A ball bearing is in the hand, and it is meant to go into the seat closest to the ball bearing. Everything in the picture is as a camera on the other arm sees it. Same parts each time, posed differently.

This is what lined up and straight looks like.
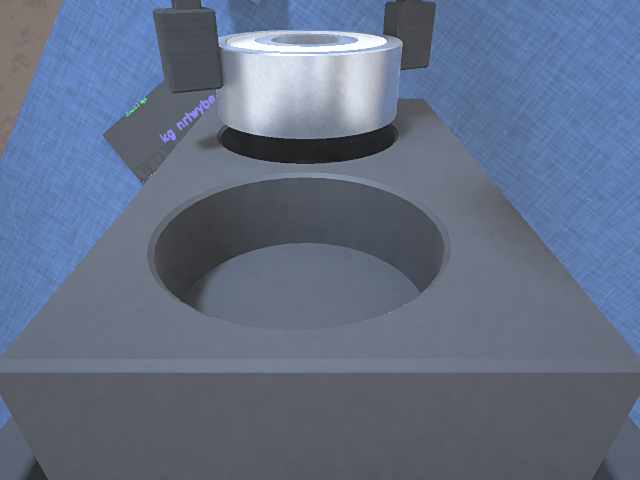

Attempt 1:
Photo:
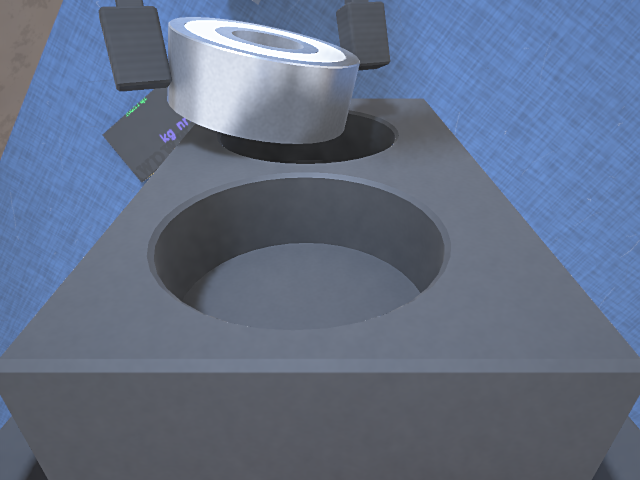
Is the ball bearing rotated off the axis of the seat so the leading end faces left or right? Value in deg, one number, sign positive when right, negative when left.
-11
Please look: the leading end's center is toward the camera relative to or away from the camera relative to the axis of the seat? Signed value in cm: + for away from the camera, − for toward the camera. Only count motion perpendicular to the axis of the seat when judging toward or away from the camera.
0.13
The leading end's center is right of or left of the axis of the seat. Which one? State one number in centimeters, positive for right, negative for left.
-1.20
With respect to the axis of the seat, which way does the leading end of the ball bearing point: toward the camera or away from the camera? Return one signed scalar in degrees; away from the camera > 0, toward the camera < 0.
2
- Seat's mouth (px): x=308, y=130
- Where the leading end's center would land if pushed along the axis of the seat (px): x=260, y=130

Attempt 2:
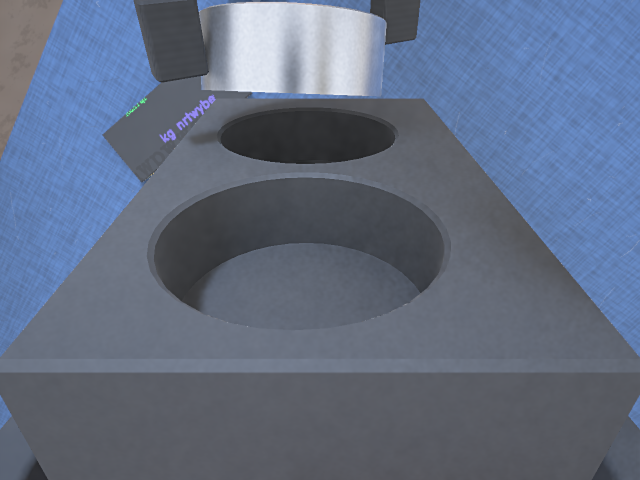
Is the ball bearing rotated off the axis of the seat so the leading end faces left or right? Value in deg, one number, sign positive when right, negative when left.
-3
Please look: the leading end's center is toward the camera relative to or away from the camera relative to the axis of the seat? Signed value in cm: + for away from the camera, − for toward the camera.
0.15
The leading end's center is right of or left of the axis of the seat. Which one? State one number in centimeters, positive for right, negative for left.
-0.37
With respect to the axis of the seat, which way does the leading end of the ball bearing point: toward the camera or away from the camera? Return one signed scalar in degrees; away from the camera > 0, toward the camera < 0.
-13
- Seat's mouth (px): x=308, y=130
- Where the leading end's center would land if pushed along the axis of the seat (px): x=293, y=129

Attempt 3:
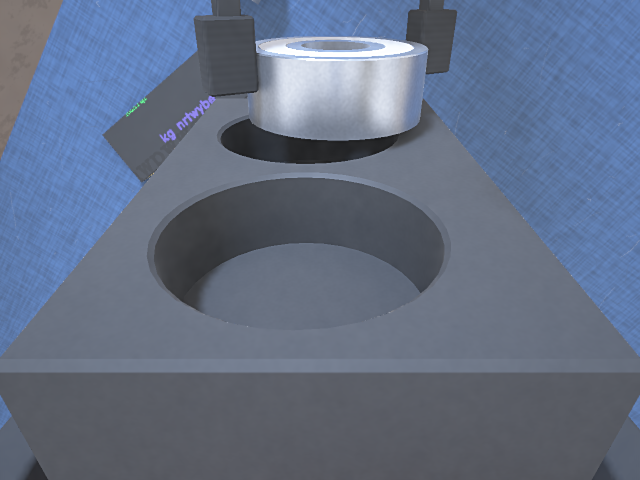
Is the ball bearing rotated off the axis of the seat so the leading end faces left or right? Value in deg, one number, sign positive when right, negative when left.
0
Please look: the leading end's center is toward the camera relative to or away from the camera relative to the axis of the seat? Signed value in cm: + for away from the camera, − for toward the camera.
0.34
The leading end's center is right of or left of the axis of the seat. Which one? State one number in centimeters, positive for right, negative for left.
0.67
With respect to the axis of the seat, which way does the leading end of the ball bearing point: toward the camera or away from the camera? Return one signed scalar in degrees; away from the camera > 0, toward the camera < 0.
-1
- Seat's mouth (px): x=308, y=130
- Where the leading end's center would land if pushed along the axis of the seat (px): x=334, y=126

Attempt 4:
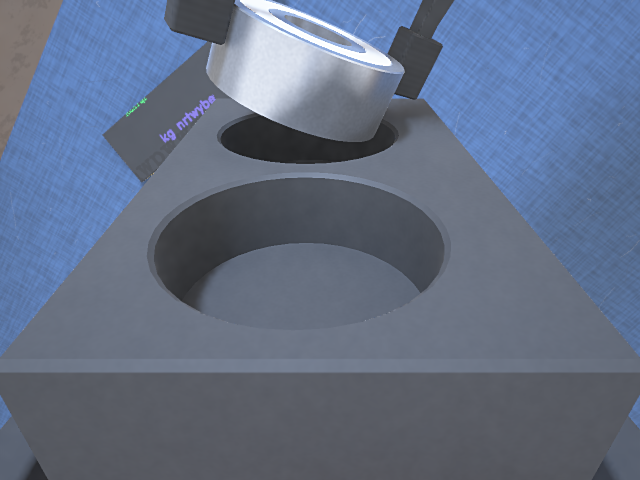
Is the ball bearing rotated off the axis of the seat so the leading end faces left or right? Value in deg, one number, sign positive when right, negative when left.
-21
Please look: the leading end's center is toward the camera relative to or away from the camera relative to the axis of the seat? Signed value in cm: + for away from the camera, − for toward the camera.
0.07
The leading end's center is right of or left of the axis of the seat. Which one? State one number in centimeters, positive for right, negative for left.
-0.32
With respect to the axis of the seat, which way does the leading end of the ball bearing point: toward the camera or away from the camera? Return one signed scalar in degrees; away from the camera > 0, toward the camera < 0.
3
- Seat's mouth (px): x=308, y=130
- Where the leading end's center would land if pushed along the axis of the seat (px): x=295, y=130

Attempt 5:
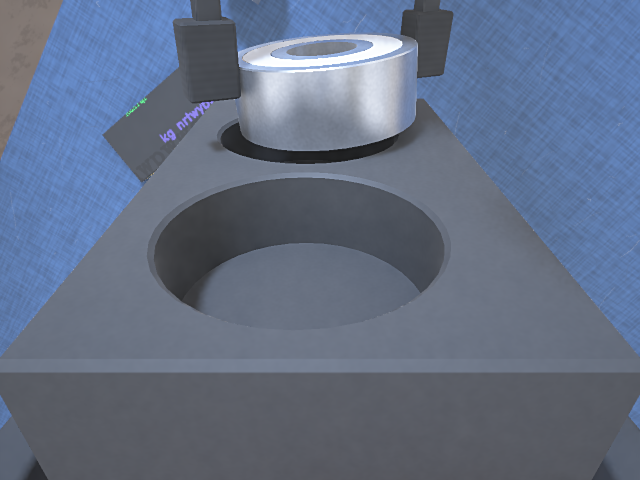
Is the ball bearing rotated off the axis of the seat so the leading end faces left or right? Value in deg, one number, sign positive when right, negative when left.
5
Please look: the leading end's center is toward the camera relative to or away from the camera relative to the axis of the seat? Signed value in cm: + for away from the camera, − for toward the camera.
-0.01
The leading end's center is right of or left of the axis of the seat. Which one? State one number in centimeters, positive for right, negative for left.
0.48
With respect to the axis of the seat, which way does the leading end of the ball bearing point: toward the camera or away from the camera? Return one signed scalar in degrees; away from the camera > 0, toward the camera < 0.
2
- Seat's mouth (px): x=308, y=130
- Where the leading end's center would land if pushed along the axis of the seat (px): x=327, y=130

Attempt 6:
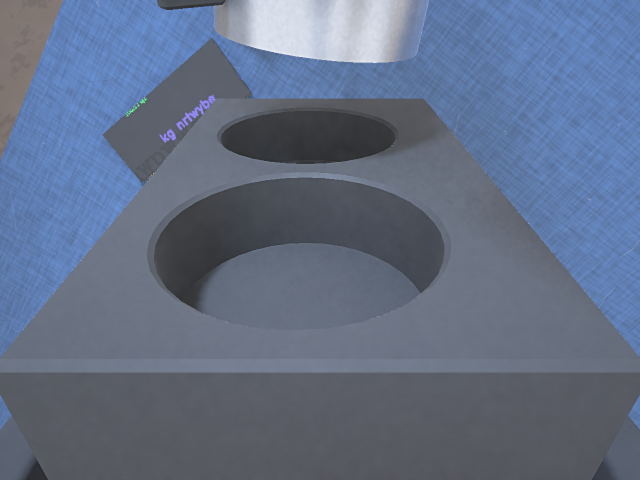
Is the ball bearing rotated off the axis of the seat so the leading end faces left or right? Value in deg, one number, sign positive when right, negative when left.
-6
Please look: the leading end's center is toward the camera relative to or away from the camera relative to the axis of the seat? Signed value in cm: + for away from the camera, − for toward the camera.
-0.61
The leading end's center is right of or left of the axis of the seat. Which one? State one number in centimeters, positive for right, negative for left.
0.24
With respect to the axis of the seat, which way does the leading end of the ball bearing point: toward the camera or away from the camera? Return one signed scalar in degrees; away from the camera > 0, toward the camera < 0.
3
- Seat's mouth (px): x=308, y=130
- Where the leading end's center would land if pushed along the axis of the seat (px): x=317, y=138

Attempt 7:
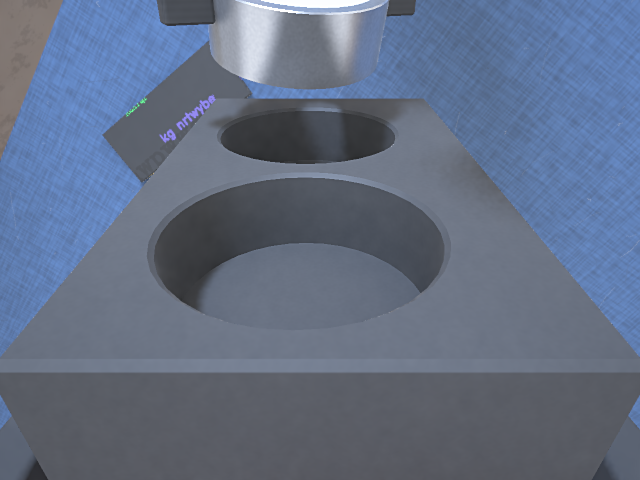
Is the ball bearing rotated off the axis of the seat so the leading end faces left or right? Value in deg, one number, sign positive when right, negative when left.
-5
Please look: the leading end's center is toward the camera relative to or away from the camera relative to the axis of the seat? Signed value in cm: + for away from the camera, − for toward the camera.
1.41
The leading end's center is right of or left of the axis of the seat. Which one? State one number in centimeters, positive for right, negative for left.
-0.29
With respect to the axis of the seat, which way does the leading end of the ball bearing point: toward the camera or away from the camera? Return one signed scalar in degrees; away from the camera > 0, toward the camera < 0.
13
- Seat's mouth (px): x=308, y=130
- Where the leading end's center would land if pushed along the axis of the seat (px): x=297, y=115
